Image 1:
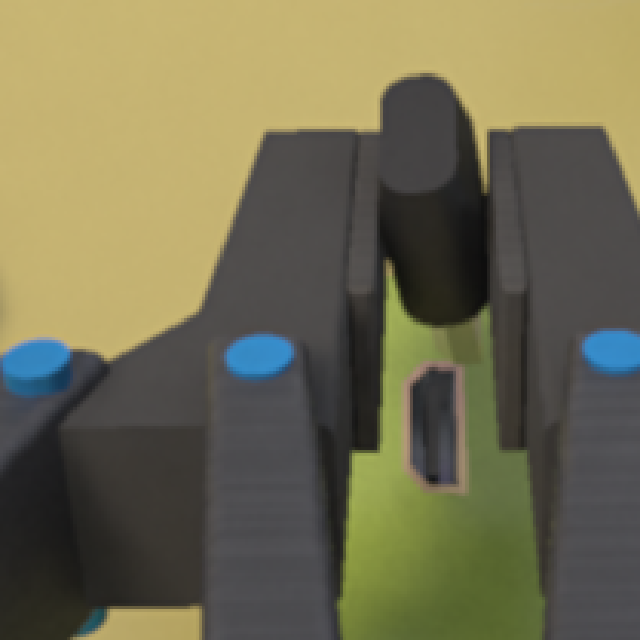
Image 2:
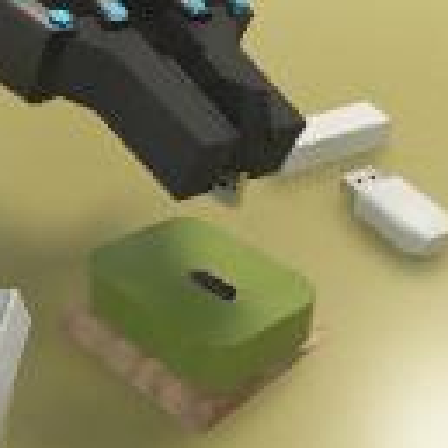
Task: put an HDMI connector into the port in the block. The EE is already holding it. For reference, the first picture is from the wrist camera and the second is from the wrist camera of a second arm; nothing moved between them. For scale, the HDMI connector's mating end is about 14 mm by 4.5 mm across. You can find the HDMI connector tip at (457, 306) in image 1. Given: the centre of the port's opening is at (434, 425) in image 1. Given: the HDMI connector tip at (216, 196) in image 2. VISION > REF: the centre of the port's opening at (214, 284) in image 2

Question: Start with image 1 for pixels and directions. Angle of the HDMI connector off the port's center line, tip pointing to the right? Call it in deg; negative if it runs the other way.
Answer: 11
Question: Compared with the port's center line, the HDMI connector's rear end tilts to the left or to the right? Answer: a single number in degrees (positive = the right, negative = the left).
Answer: -11
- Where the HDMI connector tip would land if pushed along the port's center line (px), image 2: (211, 285)
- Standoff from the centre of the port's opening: 23.9 mm
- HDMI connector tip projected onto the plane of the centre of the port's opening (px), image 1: (441, 426)
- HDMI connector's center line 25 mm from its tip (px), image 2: (240, 89)
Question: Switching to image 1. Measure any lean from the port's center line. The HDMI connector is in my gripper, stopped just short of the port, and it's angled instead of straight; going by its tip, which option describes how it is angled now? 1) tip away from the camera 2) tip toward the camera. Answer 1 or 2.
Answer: 1
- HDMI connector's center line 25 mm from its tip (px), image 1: (420, 146)
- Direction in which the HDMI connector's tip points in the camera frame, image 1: [0.14, 0.65, 0.75]
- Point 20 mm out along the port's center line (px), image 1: (446, 326)
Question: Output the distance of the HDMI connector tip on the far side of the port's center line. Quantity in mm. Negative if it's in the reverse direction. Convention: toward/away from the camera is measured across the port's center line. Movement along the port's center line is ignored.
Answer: 0.0
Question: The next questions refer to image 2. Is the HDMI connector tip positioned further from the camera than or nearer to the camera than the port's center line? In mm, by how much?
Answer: Nearer, 0.5 mm
